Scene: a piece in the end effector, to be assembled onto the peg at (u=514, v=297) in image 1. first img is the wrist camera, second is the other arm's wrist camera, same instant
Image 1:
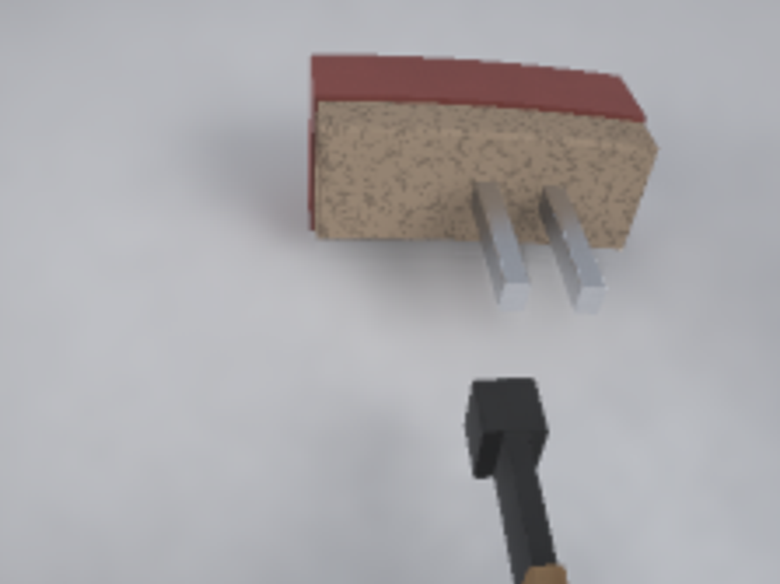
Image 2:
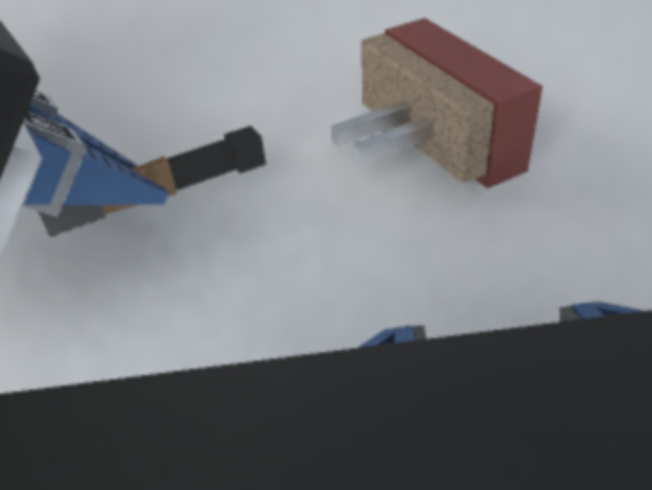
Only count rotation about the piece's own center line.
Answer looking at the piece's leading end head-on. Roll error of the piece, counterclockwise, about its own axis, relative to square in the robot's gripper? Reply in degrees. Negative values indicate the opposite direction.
+9

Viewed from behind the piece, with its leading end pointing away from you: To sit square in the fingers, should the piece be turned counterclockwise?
Yes

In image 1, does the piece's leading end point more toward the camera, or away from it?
Away
